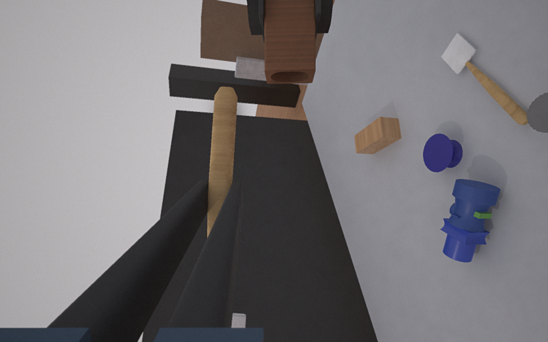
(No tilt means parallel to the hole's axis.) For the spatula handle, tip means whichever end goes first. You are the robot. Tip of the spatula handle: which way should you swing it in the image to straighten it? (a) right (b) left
b

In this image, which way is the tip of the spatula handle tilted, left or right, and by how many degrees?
Right, 3 degrees

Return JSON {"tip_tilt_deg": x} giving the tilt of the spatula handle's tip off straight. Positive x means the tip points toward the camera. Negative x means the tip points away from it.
{"tip_tilt_deg": -2}

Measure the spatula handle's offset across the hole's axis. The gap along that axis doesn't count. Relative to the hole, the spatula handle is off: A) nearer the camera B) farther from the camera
B

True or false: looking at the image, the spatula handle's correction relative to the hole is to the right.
True

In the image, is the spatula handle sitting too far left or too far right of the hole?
Left
